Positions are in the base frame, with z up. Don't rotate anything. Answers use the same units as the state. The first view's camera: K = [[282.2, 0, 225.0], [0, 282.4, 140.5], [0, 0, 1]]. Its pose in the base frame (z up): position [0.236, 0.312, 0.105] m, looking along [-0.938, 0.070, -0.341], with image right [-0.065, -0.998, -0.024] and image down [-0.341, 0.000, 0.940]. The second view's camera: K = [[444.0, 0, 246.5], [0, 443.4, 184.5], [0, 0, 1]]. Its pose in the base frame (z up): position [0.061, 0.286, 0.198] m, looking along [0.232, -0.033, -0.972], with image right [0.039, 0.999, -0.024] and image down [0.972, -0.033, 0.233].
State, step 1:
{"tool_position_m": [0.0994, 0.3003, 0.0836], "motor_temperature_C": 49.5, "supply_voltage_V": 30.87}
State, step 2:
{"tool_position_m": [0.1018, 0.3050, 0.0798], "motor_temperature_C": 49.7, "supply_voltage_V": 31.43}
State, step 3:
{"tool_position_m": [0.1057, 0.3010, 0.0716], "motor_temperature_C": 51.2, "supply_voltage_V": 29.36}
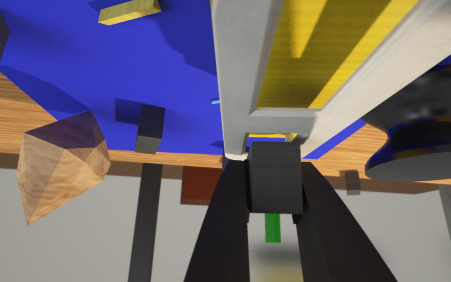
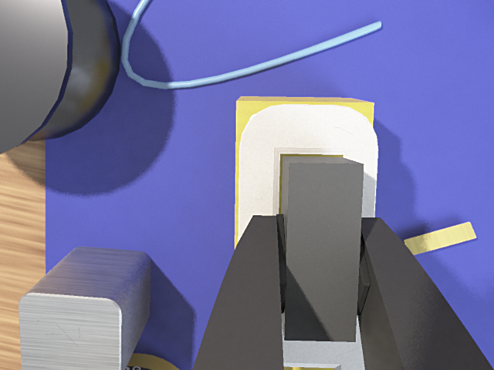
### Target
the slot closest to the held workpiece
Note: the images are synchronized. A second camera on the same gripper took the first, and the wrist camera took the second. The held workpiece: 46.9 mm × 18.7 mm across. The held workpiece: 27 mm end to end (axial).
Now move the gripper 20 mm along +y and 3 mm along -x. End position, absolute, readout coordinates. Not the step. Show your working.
Now at [0.1057, 0.3010, 0.0716]
Move by [-0.0030, 0.0200, 0.0000]
x: 0.1057 - 0.0030 = 0.1027
y: 0.3010 + 0.0200 = 0.3210
z: 0.0716 + 0.0000 = 0.0716
So: [0.1027, 0.3210, 0.0716]
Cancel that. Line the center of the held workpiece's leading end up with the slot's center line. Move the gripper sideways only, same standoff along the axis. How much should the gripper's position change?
[0.0001, 0.0001, 0.0000]
